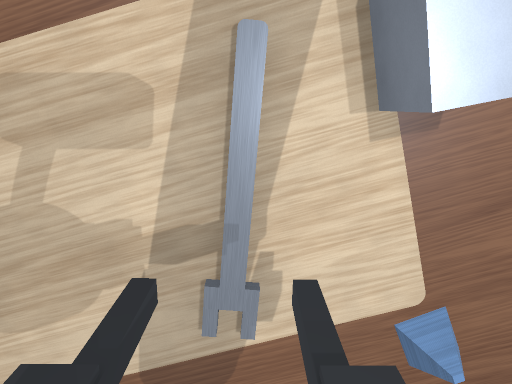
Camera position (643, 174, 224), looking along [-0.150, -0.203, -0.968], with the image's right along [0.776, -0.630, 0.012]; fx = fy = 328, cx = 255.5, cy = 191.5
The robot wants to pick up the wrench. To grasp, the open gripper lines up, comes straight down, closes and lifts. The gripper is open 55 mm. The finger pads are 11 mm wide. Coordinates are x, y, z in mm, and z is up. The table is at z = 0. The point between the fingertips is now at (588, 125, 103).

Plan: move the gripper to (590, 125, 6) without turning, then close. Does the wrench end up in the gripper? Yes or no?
Yes

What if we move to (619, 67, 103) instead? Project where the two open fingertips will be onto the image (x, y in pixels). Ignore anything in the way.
(302, 340) and (429, 341)

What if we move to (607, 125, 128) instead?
(178, 297) and (345, 298)
